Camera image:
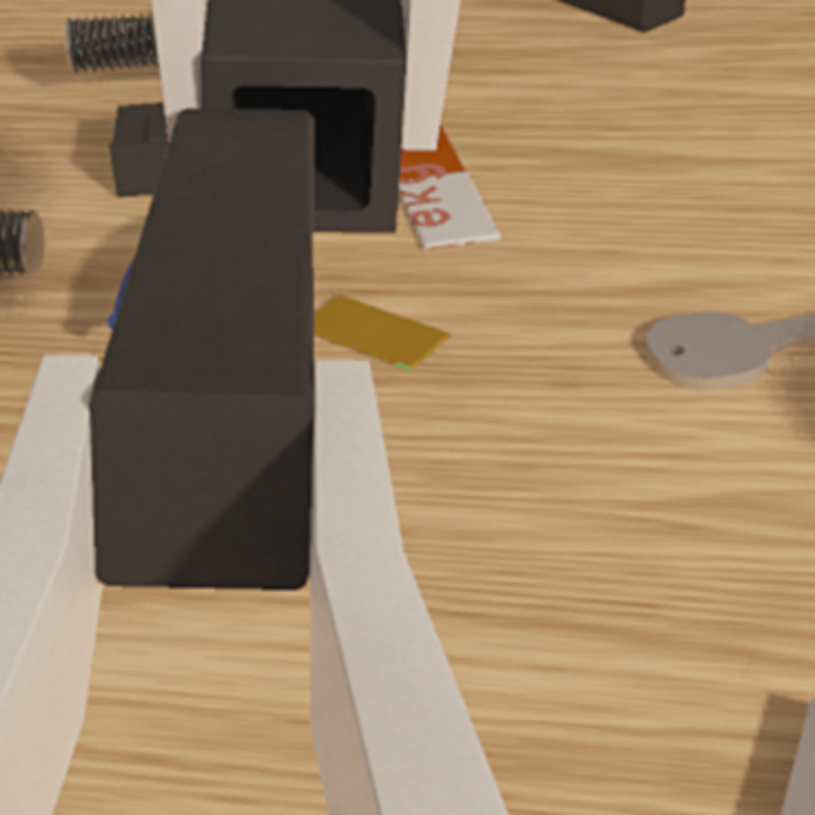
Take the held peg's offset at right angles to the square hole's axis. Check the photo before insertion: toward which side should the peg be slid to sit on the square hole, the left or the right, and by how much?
The right, 8 mm
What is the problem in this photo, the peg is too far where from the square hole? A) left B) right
A
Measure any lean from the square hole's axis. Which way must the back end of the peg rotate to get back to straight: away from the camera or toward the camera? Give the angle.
Away from the camera, 15°
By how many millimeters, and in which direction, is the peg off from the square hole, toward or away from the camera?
3 mm away from the camera
